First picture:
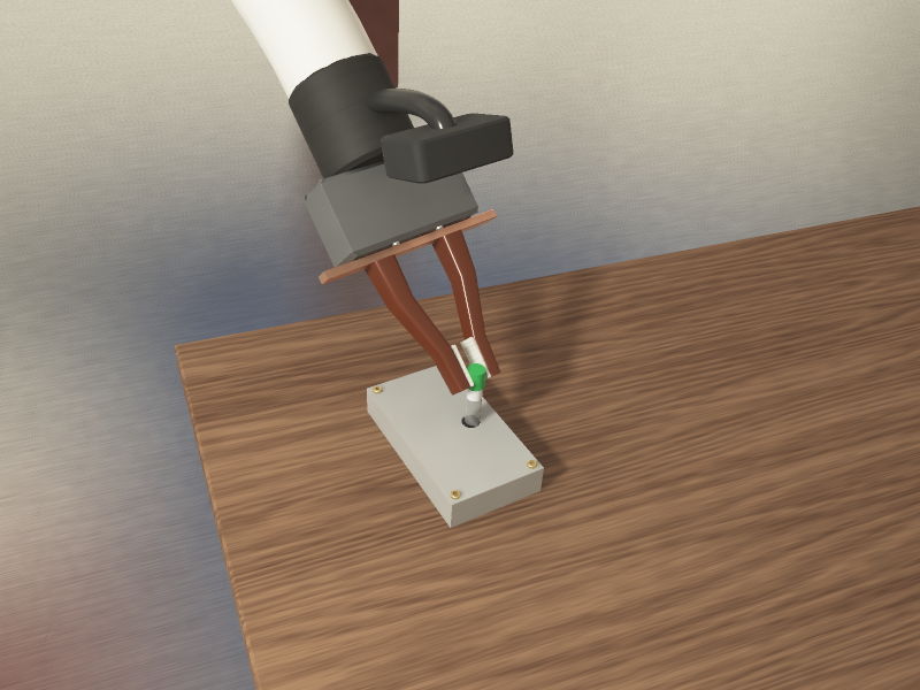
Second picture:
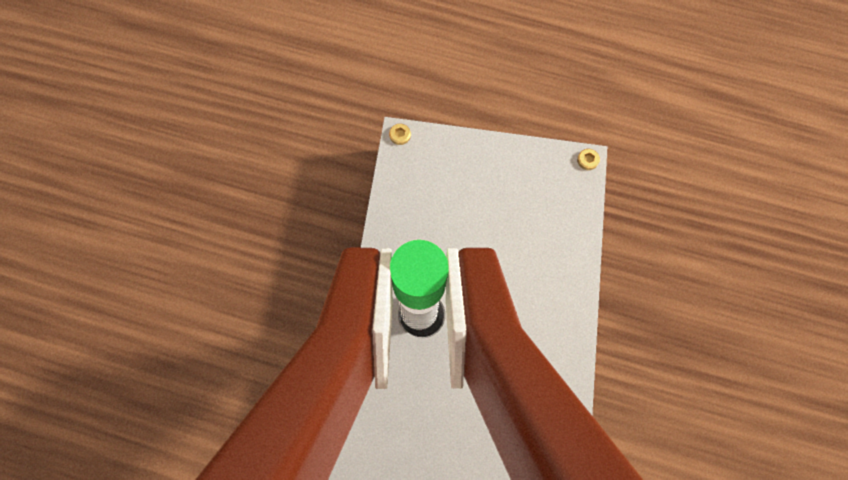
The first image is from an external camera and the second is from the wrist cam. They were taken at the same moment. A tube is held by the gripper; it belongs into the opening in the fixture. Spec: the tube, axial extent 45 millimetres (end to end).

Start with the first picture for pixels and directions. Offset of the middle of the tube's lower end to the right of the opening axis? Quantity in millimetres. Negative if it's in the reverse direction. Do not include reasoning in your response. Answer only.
1.0
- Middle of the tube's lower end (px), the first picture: [472, 421]
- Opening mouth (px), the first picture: [470, 421]
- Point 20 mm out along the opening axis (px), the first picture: [472, 398]
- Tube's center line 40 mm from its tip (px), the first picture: [475, 375]
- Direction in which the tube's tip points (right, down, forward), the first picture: [-0.04, 0.78, 0.62]
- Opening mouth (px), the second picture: [421, 314]
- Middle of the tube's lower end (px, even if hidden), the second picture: [419, 311]
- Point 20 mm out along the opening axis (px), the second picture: [422, 297]
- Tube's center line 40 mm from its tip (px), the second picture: [419, 273]
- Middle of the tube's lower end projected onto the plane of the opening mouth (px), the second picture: [419, 312]
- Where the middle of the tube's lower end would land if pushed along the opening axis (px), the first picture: [472, 421]
